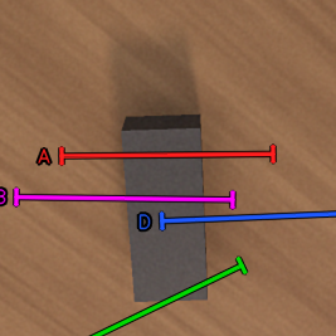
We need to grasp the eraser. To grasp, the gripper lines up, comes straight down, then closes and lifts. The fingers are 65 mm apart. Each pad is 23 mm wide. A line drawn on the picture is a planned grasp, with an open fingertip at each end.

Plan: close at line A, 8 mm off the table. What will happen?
It's held firmly, and lifts cleanly.
